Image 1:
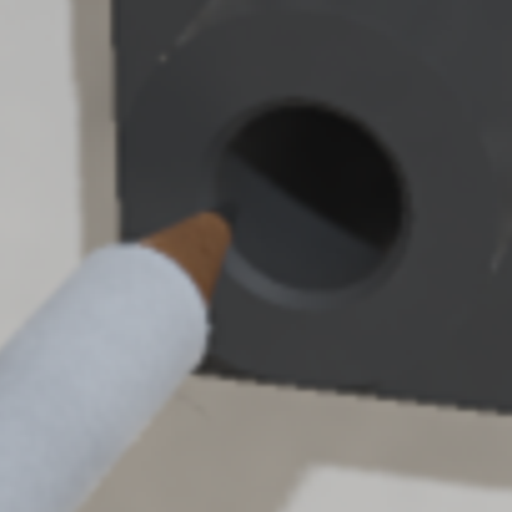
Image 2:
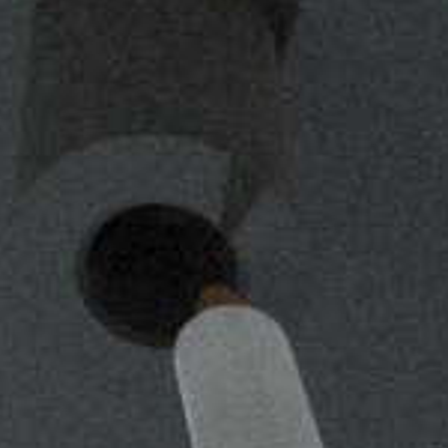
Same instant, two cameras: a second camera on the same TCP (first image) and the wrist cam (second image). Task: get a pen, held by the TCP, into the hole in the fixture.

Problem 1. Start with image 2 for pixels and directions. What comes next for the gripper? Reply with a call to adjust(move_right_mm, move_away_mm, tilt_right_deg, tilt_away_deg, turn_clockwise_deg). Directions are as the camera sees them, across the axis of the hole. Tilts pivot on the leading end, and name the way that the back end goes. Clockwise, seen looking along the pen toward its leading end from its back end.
adjust(-4.2, 0.4, -4, 1, 0)
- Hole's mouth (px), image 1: (303, 206)
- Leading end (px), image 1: (232, 207)
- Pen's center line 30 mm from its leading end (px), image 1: (49, 415)
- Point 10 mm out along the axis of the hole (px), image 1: (261, 271)
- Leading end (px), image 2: (212, 281)
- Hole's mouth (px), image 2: (163, 275)
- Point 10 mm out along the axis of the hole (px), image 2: (164, 319)
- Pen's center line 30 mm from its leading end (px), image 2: (251, 424)
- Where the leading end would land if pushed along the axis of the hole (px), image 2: (212, 271)
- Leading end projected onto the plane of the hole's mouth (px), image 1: (242, 193)
